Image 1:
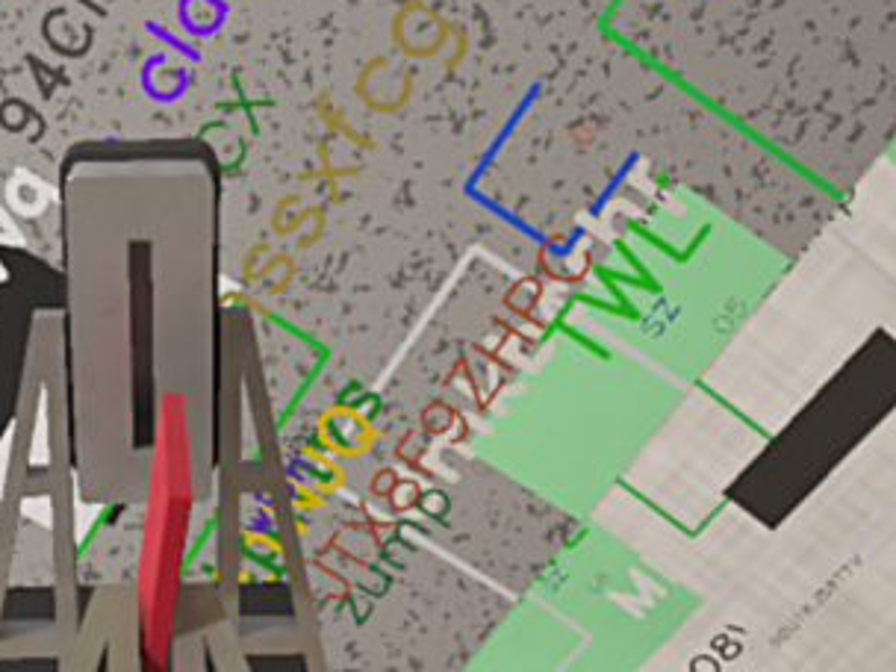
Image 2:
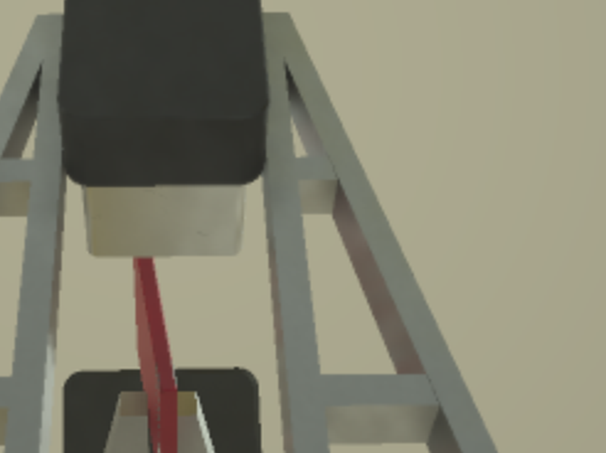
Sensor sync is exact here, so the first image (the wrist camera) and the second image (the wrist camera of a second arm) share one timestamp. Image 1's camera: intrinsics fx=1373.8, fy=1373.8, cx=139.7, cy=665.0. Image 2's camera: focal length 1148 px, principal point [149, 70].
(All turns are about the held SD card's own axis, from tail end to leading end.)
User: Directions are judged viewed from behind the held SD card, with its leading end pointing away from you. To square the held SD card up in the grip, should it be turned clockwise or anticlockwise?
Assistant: anticlockwise

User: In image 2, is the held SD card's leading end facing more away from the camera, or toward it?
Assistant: toward
